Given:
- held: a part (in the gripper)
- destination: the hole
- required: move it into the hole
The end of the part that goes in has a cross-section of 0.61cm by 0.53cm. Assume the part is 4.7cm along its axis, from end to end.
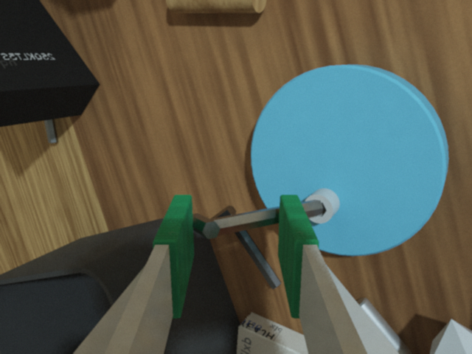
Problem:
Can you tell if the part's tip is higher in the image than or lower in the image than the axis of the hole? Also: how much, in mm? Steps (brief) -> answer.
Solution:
Tip at (318, 206), hole at (318, 209)
Gap along the axis ≈ 1.9 mm
Pushed straight in, it lands at (320, 205)
Its miss has a component of 4.2 px toward the top of the picture
Scale that way ≈ 2.47 px/mm
Offset = 4.2 / 2.47 = 1.7 mm
Final answer: higher, 1.7 mm
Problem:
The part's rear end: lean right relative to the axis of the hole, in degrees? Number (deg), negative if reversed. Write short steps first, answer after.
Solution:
Tip at (318, 206)
30 mm back along its center line: (246, 221)
If it were straight, that would be at (285, 238)
The difference has a component of 48.2 px left
At about 2.83 px/mm, that's 48.2 / 2.83 = 17.0 mm
Its rear end leans asin(17.0 / 30) = 35° that way, so its tip points right
Final answer: -35
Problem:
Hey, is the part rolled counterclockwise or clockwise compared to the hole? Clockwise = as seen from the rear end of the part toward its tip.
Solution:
counterclockwise
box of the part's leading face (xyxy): [314, 199, 323, 214]
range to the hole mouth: 14.9 cm
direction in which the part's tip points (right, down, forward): [0.91, -0.13, 0.39]
